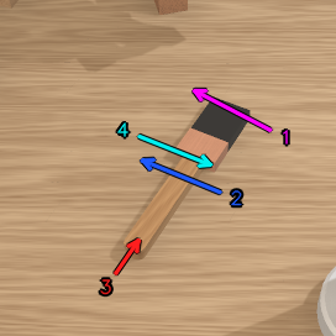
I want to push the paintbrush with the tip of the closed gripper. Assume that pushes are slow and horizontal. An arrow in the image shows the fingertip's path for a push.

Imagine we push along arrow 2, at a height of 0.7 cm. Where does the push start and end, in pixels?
From (220, 192) to (142, 160)

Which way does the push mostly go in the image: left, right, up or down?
left

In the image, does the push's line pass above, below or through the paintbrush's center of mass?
Below it

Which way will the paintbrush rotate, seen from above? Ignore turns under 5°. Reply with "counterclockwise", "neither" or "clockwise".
clockwise
